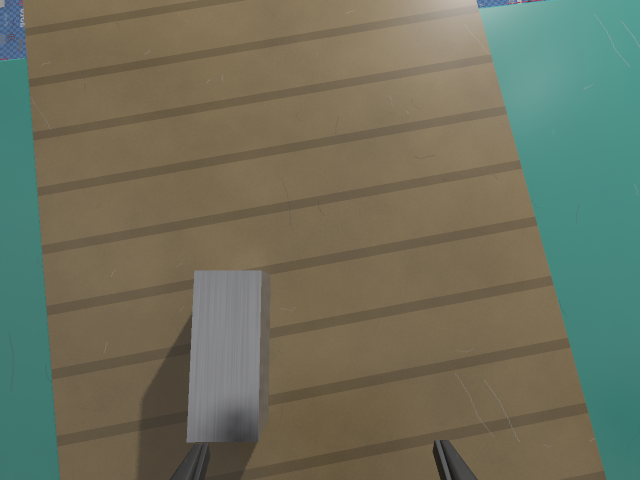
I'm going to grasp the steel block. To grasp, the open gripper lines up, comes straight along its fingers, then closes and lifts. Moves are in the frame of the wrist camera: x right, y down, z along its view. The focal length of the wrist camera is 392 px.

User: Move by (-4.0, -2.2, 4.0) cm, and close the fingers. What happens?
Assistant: It's held firmly, and lifts cleanly.

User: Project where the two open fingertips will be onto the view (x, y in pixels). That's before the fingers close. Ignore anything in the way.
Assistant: (139, 342) and (307, 339)
